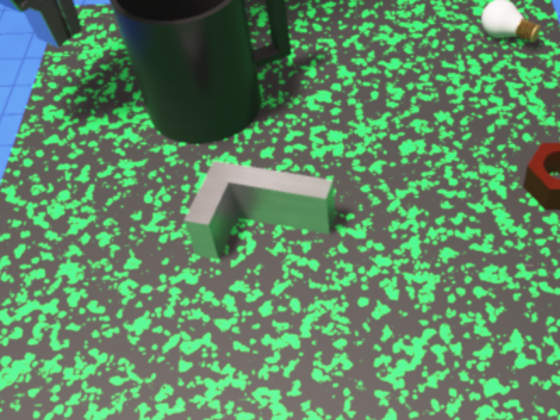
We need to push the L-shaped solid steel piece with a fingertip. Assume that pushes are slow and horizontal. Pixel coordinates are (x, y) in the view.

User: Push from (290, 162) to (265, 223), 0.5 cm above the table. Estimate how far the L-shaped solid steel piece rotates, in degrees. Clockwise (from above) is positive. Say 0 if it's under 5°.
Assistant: 18
